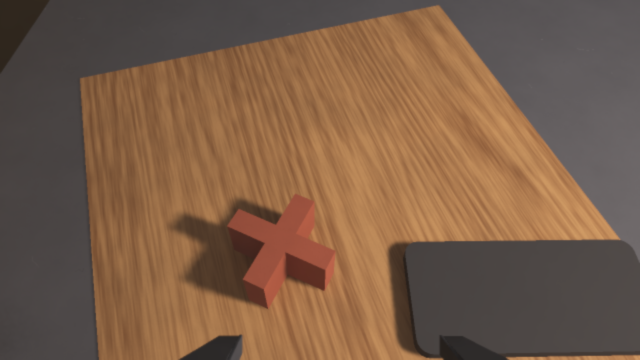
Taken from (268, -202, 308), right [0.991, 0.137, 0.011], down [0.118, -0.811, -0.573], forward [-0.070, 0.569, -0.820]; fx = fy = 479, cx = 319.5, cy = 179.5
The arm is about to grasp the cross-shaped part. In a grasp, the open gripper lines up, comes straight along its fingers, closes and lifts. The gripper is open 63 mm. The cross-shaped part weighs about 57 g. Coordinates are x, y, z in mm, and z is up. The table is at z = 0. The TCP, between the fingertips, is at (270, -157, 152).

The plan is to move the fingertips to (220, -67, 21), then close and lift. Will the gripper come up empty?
Yes.
